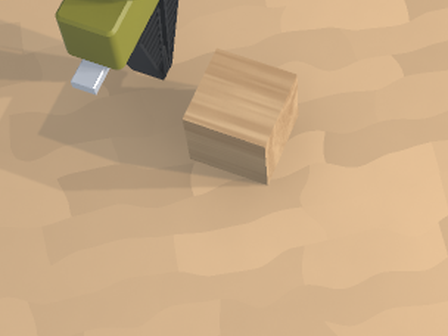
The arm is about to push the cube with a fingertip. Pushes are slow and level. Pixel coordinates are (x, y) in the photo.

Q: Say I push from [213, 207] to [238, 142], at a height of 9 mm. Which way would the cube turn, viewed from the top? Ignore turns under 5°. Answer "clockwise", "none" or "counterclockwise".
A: none
